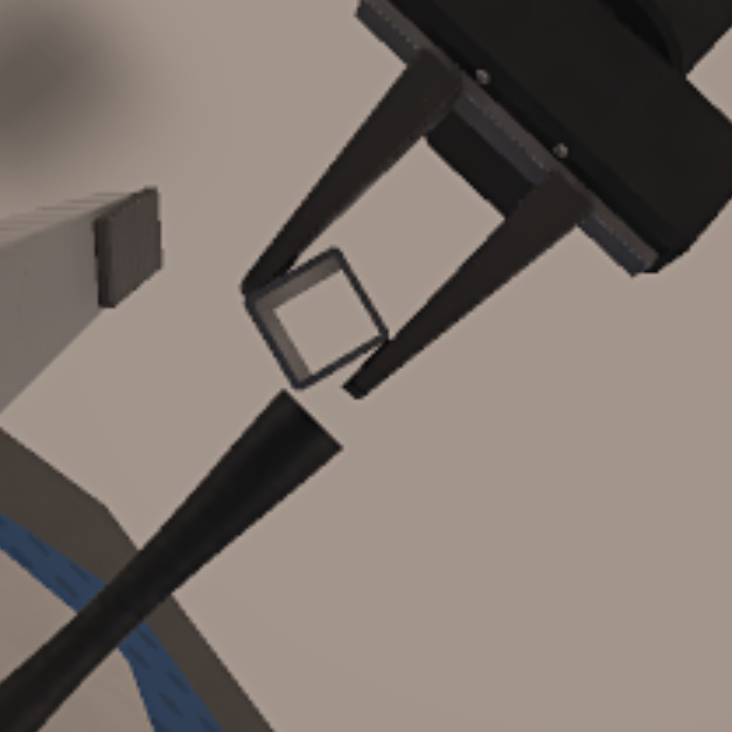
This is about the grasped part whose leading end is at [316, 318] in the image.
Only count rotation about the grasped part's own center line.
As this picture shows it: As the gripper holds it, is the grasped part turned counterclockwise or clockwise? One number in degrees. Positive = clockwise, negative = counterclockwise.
16
